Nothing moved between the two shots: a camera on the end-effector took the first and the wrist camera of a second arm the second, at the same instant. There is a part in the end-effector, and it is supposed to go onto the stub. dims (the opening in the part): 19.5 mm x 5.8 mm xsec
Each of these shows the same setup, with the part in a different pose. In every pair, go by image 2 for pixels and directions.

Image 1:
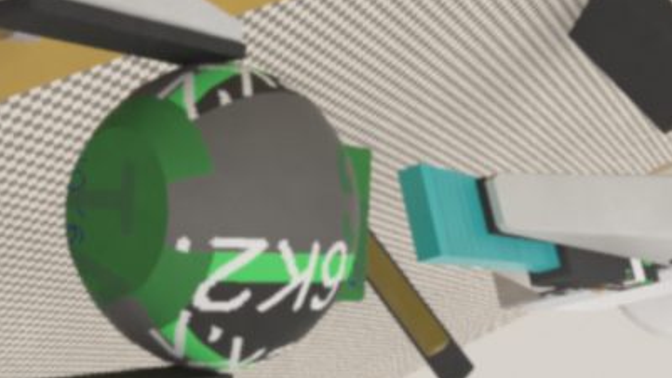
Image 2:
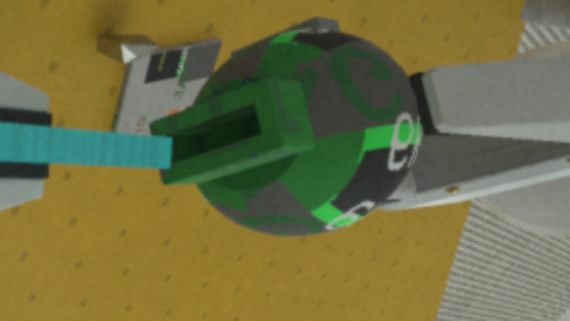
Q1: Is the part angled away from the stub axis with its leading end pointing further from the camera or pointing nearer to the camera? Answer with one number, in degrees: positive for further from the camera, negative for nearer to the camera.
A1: +1.2
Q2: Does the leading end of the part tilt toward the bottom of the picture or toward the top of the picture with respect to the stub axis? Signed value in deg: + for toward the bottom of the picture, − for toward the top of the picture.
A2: +2.9
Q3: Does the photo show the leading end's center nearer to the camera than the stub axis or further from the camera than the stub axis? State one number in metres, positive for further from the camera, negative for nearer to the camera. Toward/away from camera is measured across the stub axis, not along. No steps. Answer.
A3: -0.003
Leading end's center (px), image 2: [212, 134]
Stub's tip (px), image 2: [123, 151]

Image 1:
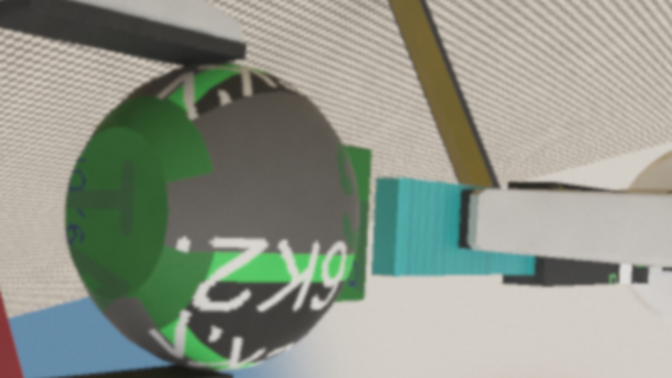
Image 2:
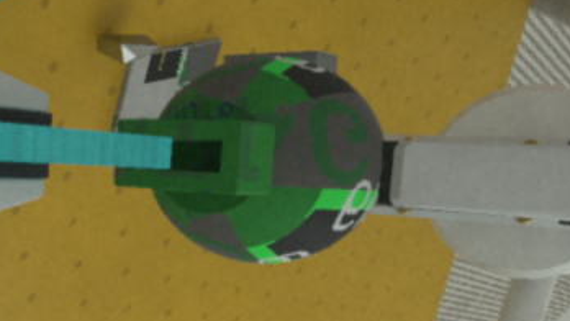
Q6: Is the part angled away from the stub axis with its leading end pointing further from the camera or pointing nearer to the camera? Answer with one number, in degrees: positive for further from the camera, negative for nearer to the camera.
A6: 0.0
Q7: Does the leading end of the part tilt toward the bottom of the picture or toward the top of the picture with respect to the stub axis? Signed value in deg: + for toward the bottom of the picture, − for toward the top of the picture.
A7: 0.0
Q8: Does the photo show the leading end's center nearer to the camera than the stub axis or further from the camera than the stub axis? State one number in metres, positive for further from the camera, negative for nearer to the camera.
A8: 0.000
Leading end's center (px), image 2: [173, 154]
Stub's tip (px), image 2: [123, 151]

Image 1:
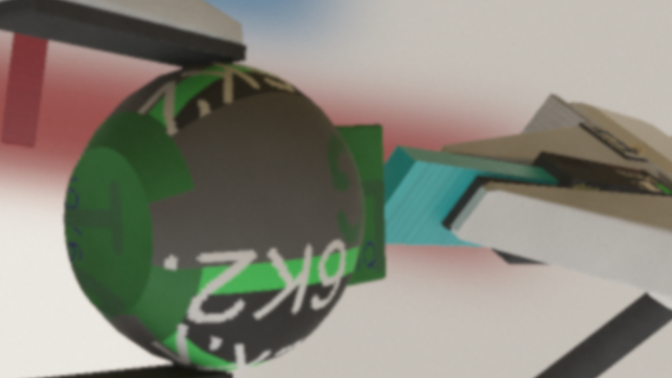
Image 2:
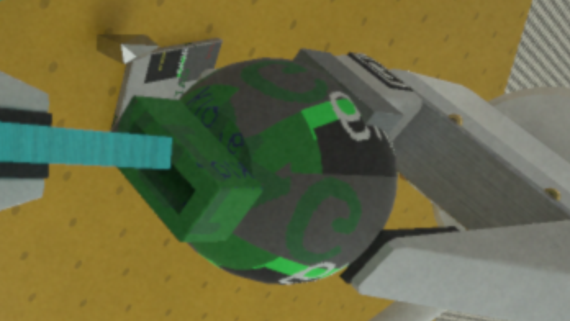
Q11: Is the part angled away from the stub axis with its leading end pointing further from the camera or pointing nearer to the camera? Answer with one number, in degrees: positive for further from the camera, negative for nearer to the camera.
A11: +9.2
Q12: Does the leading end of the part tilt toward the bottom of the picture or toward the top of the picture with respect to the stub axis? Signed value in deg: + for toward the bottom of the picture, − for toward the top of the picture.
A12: +0.6
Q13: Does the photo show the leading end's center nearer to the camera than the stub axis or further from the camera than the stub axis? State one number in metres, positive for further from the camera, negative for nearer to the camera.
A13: 0.000
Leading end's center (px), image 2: [156, 167]
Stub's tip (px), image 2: [123, 151]

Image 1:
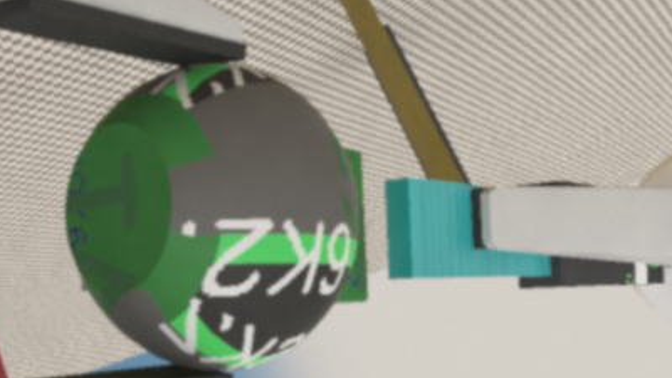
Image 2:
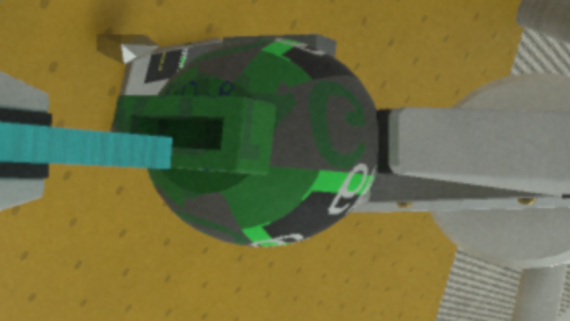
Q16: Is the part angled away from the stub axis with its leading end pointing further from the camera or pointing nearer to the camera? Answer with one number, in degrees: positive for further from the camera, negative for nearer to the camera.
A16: -1.4
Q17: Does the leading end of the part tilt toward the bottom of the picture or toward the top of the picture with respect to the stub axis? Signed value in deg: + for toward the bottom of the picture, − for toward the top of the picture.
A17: -1.3
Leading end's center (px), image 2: [173, 131]
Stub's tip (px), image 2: [123, 151]

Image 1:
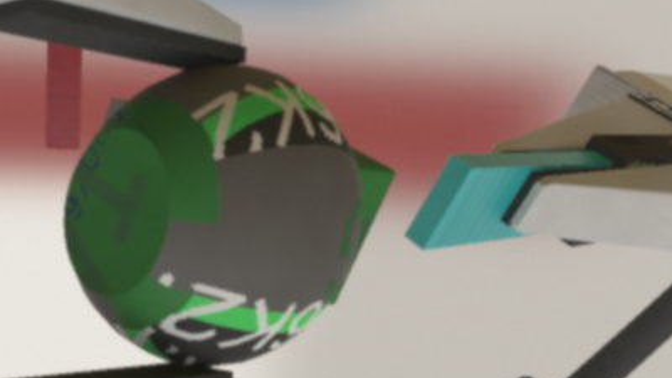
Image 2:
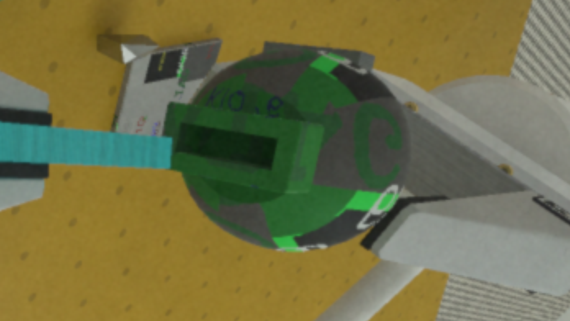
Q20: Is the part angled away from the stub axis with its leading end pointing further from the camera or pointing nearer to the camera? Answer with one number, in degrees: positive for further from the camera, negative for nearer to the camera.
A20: -5.8
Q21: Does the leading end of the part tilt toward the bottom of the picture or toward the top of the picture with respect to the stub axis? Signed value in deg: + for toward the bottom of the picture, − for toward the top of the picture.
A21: +0.2
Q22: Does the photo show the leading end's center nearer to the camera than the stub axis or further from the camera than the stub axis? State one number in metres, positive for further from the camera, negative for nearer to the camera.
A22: -0.005
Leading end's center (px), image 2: [224, 145]
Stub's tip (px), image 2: [123, 151]
